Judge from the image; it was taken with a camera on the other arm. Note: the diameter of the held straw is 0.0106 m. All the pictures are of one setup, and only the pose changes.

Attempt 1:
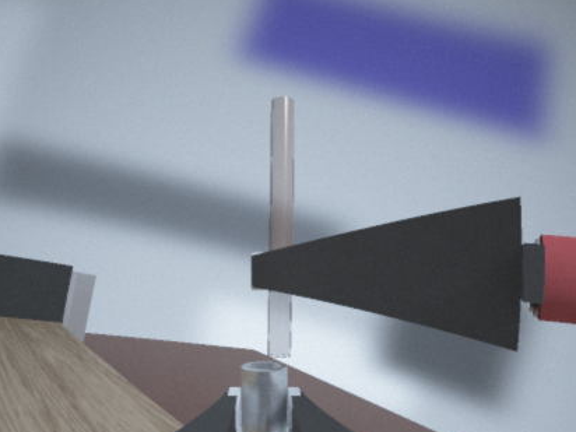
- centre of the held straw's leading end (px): (279, 355)
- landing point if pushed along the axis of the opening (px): (279, 360)
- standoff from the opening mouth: 2.3 mm

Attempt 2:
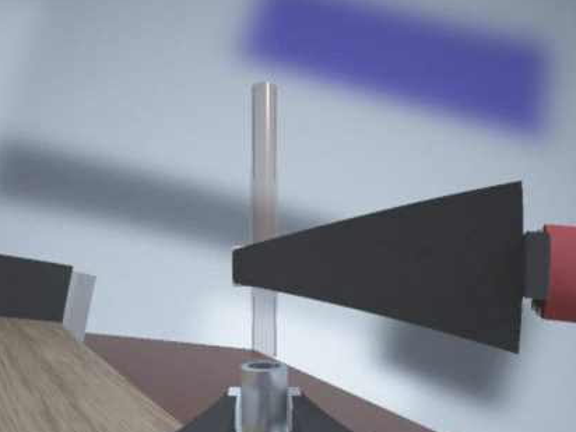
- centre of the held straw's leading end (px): (264, 355)
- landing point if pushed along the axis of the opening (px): (264, 365)
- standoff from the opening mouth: 4.2 mm

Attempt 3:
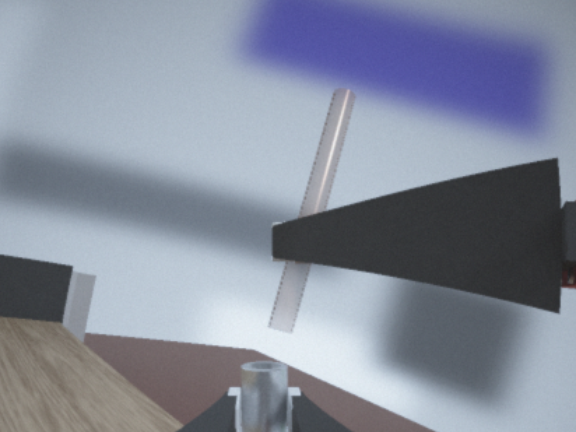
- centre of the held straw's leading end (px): (279, 330)
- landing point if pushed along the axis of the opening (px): (279, 365)
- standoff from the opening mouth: 14.8 mm

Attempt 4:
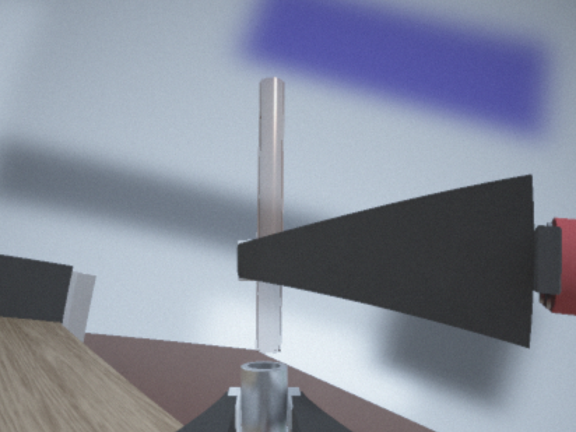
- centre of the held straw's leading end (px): (268, 351)
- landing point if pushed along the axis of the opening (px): (268, 366)
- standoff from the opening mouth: 6.6 mm

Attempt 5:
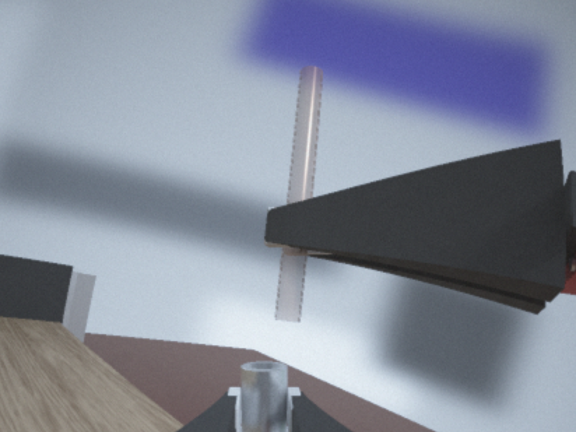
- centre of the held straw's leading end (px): (287, 321)
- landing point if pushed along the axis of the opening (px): (286, 367)
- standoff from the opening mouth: 19.1 mm

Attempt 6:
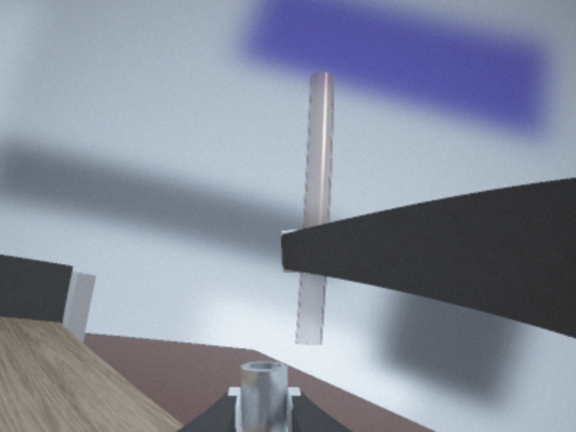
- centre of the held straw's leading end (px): (308, 344)
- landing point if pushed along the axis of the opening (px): (308, 370)
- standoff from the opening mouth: 10.6 mm
